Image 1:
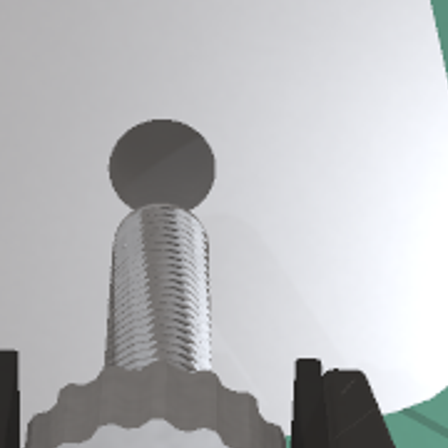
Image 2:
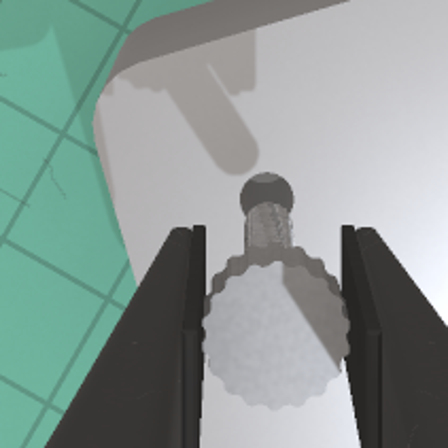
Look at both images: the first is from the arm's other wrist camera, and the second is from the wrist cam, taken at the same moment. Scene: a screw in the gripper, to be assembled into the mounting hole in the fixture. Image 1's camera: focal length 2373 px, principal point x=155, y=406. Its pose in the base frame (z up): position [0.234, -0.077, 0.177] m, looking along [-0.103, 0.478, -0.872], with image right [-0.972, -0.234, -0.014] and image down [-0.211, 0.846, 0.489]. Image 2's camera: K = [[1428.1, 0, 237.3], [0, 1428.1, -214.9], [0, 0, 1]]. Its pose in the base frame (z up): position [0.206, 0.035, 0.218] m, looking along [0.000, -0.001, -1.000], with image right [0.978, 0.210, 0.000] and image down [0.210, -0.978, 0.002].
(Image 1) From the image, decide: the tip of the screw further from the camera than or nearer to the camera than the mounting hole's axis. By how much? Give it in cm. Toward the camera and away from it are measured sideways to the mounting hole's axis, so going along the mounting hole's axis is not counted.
0.01 cm further
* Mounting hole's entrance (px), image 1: x=162, y=169
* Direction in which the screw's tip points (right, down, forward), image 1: [0.02, -0.49, 0.87]
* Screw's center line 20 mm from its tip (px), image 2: x=272, y=284
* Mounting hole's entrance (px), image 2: x=266, y=199
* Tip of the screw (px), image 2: x=268, y=225
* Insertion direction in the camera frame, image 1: [0.01, -0.49, 0.87]

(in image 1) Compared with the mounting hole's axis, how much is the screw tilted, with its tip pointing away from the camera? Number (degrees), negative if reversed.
0.0
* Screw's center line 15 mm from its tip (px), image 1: x=157, y=361
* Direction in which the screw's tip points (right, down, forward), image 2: [0.00, 0.00, 1.00]
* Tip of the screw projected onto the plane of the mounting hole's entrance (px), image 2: x=266, y=198
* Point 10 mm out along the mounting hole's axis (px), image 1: x=160, y=234
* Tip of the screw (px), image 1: x=161, y=244
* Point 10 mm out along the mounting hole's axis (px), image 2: x=268, y=223
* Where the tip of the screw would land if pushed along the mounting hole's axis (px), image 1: x=163, y=170
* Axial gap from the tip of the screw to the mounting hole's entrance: 1.12 cm
